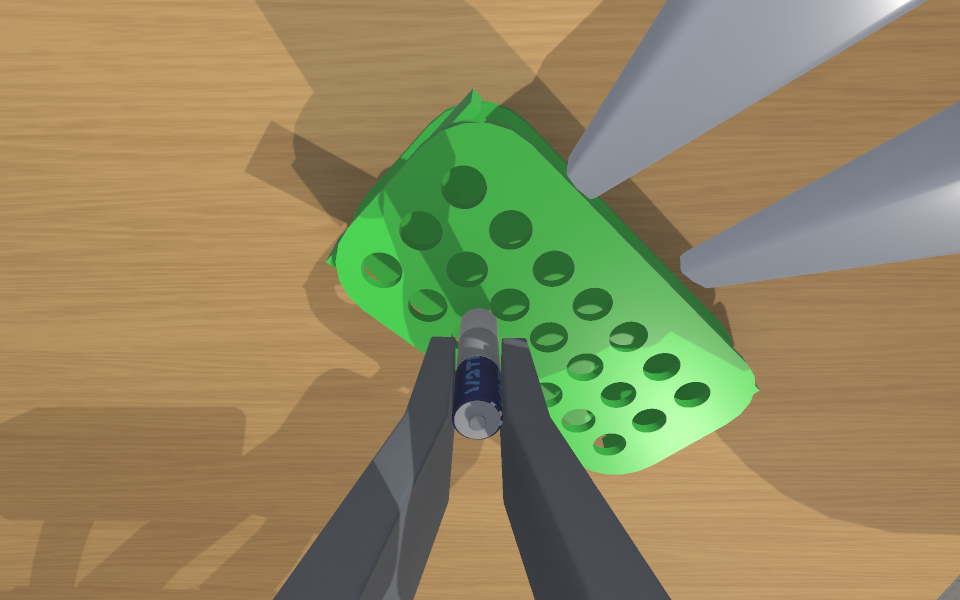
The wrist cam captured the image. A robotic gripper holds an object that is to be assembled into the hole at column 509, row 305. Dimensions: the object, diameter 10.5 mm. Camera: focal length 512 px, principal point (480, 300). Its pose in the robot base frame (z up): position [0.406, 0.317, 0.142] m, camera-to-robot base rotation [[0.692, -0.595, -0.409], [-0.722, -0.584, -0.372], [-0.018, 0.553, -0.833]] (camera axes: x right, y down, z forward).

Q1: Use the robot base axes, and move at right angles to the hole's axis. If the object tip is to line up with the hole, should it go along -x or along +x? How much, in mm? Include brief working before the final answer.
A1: Move right ≈ 8.8 mm, along [0.71, -0.71, 0.00]
Move farther from the camera ≈ -4.4 mm, along [-0.71, -0.71, 0.00]
x: 8.8 × 0.71 + -4.4 × -0.71 = 9.4 mm
=> 9.4 mm +x
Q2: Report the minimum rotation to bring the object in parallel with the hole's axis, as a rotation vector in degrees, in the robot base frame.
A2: [6, -8, 0]
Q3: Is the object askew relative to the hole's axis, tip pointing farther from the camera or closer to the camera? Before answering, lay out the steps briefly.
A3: If it were straight, the object would be seen about 36° from end-on
It's seen about 26° from end-on
Its tail end leans 36 - 26 = 10° closer to the camera, so its tip points farther from the camera
=> farther
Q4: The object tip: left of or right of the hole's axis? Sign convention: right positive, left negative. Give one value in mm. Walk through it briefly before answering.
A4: Tip at (478, 324), hole at (509, 305)
Gap along the axis ≈ 3.0 mm
Pushed straight in, it lands at (479, 318)
Its miss has a component of 30.8 px left
Scale that way ≈ 3.5 px/mm
Offset = 30.8 / 3.5 = 8.8 mm
=> -8.8
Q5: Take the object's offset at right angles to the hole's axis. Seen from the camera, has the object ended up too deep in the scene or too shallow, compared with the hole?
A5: Too deep
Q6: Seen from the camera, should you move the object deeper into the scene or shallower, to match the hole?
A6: Shallower
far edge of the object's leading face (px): (479, 340)
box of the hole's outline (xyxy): [490, 288, 529, 321]
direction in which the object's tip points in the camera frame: [0.01, -0.40, 0.92]
